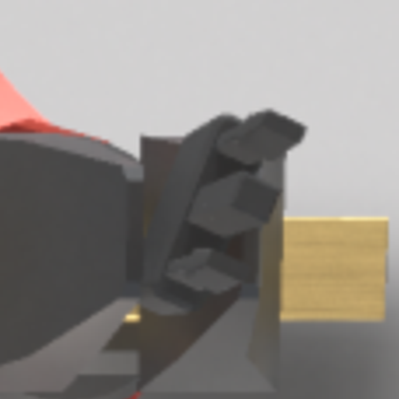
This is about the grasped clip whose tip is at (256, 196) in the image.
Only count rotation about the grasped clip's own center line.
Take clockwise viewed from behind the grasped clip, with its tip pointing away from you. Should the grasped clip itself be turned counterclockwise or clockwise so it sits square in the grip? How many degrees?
Clockwise, 22 degrees
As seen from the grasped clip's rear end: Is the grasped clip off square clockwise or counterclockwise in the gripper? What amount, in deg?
Counterclockwise, 22 degrees
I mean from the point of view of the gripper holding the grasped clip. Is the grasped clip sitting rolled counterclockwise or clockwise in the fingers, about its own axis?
Counterclockwise
